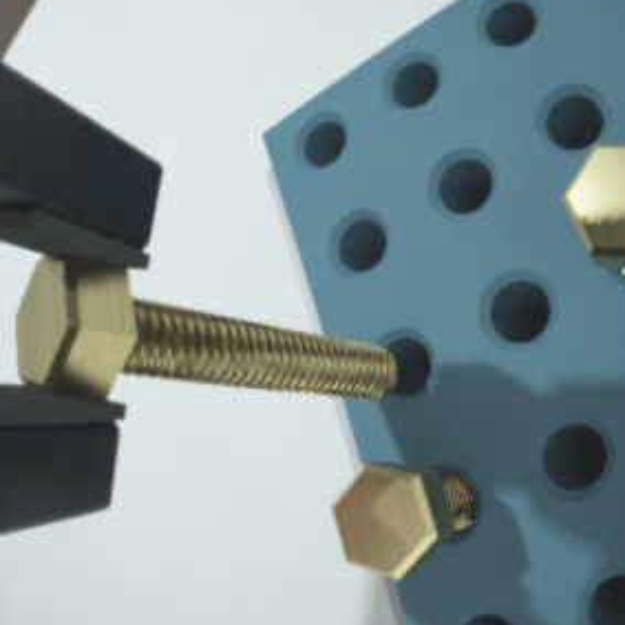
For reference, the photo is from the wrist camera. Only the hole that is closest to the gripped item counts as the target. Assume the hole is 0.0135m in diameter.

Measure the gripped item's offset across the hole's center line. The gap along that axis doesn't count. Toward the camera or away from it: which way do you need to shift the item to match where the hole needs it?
Toward
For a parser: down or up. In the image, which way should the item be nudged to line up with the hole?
up
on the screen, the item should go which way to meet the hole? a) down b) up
b
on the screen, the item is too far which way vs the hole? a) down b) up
a
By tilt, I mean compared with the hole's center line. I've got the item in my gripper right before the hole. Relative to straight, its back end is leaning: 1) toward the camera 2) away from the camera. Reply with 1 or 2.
2
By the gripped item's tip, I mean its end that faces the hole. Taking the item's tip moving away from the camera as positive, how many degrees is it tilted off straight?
-7°
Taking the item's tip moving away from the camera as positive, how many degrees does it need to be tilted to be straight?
7°
